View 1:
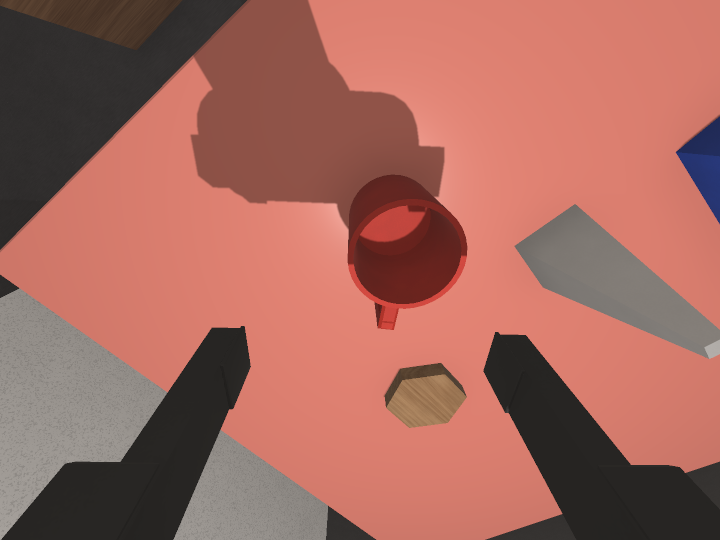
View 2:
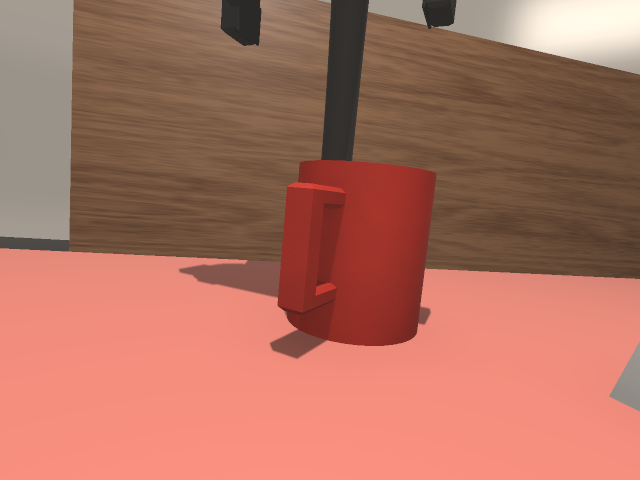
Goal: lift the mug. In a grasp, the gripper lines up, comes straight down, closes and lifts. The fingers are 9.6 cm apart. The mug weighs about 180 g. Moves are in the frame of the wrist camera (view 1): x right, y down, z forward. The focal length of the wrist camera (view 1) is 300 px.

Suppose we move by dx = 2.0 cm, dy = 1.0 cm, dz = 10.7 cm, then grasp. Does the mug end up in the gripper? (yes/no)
yes
